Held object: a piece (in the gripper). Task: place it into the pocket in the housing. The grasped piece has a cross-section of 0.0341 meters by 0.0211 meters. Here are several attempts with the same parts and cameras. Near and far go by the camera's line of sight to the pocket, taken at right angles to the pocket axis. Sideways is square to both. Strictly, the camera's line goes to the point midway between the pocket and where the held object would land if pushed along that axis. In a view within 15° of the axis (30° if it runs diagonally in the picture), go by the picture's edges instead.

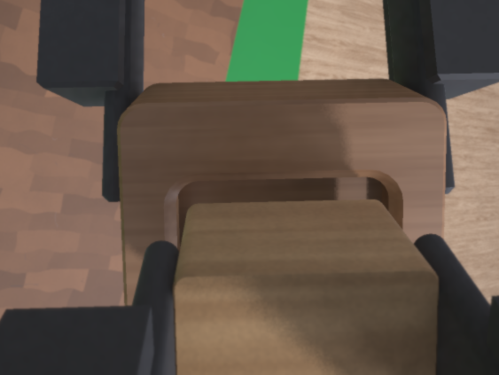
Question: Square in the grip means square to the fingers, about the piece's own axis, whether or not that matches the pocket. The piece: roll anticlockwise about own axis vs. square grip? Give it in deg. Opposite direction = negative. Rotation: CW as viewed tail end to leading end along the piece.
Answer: 0

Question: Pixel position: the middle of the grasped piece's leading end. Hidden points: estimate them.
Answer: (286, 259)

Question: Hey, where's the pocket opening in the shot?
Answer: (284, 251)

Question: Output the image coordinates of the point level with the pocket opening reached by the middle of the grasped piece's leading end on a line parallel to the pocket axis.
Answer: (284, 251)

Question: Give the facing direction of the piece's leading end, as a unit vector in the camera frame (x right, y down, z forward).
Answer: [-0.02, -0.11, 0.99]

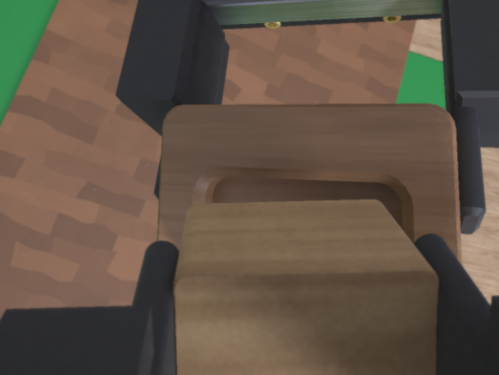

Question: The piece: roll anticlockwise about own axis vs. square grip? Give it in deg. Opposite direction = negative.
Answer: 0

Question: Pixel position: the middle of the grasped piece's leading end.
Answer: (286, 259)

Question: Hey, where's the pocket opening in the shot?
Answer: (295, 249)

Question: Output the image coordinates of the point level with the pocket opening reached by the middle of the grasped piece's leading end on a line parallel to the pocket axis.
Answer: (295, 252)

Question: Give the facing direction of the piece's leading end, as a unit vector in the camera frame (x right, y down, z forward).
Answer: [-0.02, -0.11, 0.99]

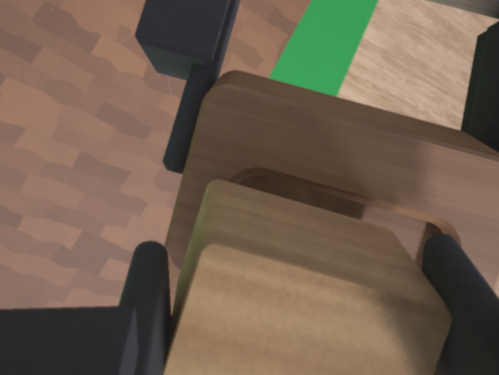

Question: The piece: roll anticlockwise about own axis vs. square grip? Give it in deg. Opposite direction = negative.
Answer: -18

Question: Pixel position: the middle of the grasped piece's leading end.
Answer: (286, 259)

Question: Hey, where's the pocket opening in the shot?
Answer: (327, 270)

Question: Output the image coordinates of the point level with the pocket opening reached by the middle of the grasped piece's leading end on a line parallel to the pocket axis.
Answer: (285, 255)

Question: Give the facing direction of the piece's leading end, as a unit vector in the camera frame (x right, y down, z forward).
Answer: [-0.02, -0.11, 0.99]

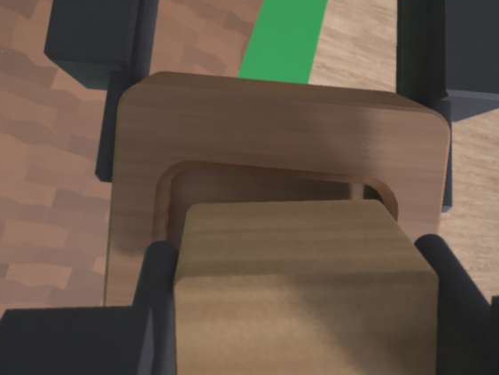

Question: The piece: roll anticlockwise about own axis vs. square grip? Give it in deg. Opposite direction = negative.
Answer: 0

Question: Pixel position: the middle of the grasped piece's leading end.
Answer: (286, 259)

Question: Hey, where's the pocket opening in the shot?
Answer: (271, 251)

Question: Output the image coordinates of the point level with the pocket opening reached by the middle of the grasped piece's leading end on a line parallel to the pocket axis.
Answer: (285, 257)

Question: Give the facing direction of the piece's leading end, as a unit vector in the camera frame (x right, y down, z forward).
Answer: [-0.02, -0.11, 0.99]

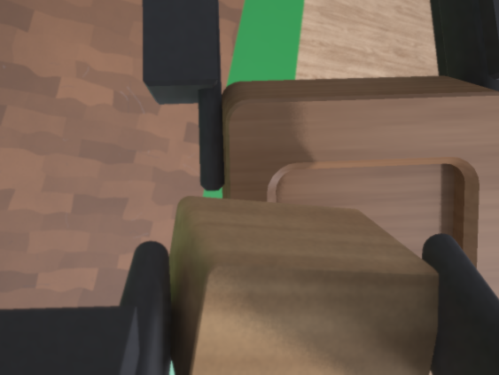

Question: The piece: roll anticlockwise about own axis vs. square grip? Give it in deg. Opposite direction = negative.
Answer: -11

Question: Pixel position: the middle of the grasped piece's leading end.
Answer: (265, 261)

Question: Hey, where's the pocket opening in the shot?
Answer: (374, 232)

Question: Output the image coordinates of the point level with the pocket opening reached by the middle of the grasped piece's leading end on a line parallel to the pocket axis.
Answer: (258, 232)

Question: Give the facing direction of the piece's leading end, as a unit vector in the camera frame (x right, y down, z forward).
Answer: [-0.25, -0.10, 0.96]

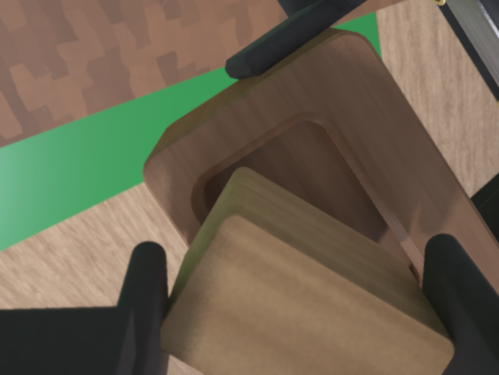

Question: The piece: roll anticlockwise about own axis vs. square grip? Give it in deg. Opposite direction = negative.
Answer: -31

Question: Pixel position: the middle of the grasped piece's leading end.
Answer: (293, 263)

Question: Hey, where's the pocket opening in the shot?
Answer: (313, 243)

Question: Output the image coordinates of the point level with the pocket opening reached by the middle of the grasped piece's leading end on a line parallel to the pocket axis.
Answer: (292, 258)

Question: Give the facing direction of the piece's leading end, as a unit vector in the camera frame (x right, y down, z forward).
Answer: [0.06, -0.05, 1.00]

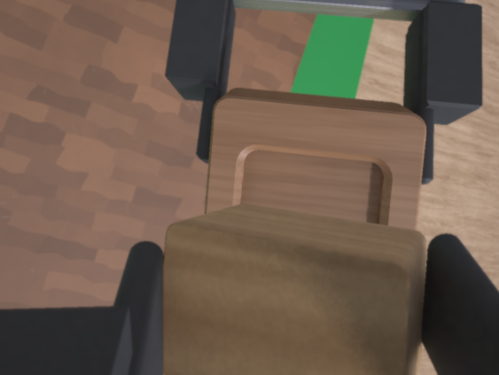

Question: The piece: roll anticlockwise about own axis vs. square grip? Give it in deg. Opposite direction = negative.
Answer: -6

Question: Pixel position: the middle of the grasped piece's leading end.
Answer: (320, 278)

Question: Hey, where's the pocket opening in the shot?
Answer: (310, 203)

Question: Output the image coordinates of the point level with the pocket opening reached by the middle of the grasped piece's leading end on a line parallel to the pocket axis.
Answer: (310, 188)

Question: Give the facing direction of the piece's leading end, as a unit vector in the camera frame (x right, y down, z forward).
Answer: [0.40, 0.13, 0.91]
